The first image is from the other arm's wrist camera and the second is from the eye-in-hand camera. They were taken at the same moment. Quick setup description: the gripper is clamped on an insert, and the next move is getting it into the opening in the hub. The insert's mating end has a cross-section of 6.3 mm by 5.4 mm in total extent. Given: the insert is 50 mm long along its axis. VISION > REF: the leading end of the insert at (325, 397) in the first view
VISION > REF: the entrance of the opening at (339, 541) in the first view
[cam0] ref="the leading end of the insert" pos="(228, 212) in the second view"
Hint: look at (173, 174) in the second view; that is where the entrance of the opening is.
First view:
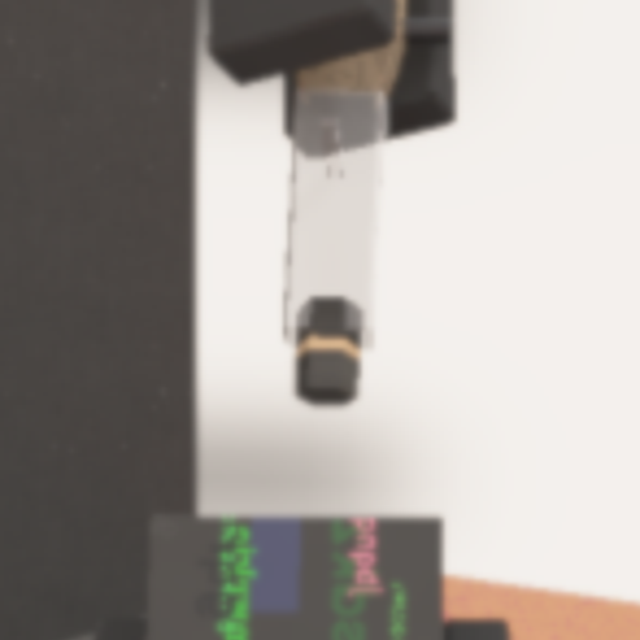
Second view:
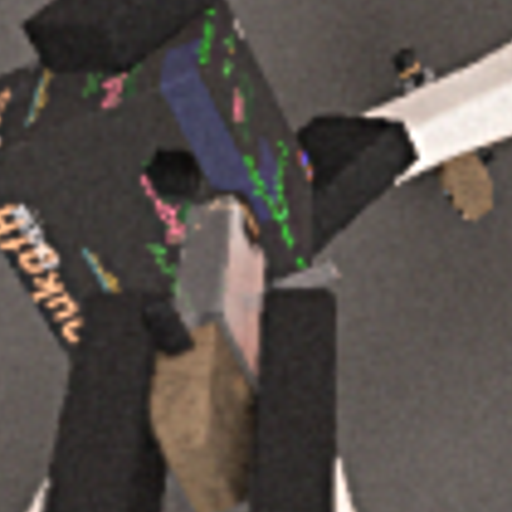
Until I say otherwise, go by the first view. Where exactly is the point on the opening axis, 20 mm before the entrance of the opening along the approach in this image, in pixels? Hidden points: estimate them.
(341, 347)
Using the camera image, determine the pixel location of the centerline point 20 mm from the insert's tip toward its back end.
(335, 200)
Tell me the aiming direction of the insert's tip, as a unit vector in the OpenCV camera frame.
[-0.04, 0.98, -0.19]
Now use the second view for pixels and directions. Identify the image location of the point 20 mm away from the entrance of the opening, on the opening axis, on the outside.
(159, 264)
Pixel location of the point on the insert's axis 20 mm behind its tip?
(219, 304)
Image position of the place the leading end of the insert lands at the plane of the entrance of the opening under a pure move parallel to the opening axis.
(233, 161)
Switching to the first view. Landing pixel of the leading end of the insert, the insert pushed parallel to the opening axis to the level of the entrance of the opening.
(324, 520)
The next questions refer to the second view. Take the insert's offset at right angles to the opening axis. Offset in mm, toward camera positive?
2.6 mm
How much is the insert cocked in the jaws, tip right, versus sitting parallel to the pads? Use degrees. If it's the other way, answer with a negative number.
-0.4
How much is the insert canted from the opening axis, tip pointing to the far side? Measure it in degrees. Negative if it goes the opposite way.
2.5
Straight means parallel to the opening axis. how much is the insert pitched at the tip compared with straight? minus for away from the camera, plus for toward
-2.5°
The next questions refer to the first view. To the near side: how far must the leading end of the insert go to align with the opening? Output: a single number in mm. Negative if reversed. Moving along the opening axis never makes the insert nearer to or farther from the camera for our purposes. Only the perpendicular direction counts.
-6.6
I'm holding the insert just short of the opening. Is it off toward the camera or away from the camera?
It's off toward the camera.
